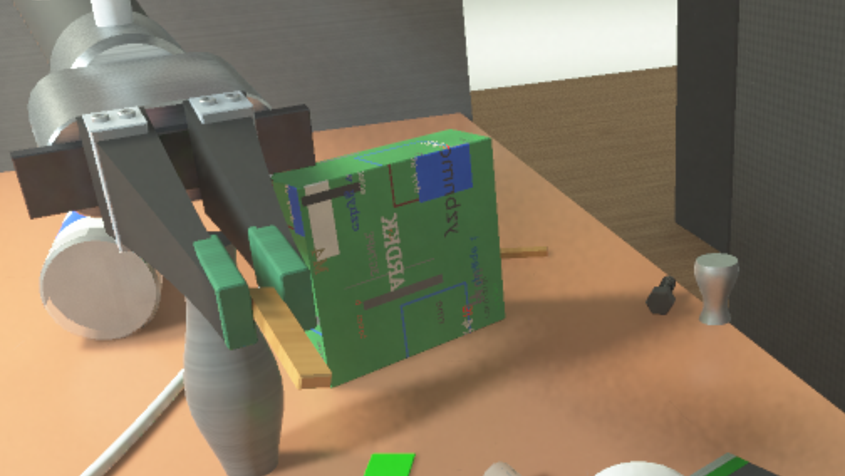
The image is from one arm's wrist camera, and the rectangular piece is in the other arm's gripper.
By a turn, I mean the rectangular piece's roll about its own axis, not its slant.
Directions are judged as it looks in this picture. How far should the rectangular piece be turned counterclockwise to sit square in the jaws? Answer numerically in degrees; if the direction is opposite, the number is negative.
15
